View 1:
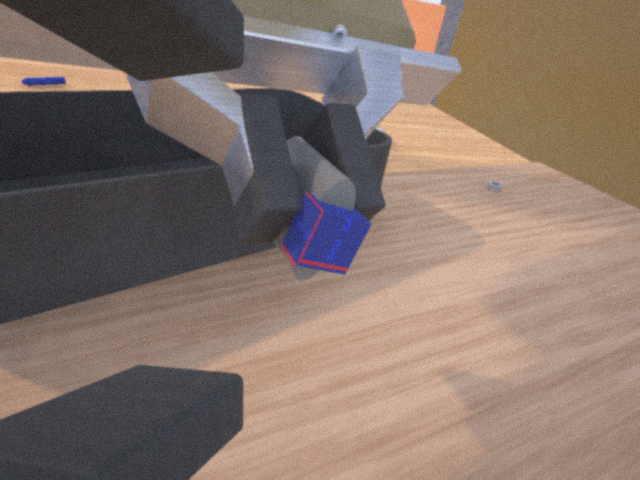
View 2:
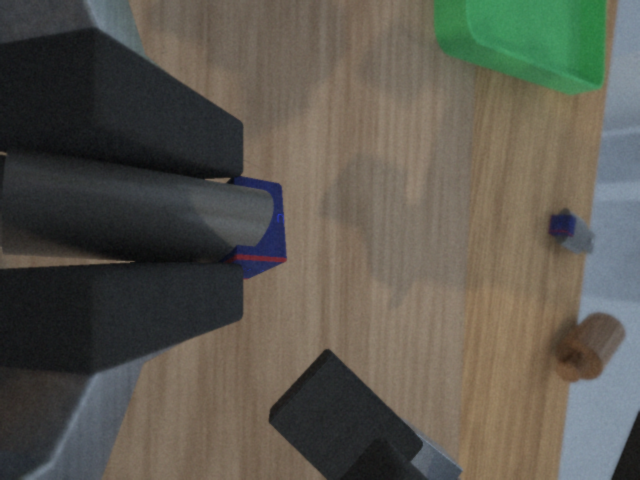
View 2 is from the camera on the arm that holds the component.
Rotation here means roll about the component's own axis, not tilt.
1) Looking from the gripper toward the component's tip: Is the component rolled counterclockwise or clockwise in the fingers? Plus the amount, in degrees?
15° counterclockwise
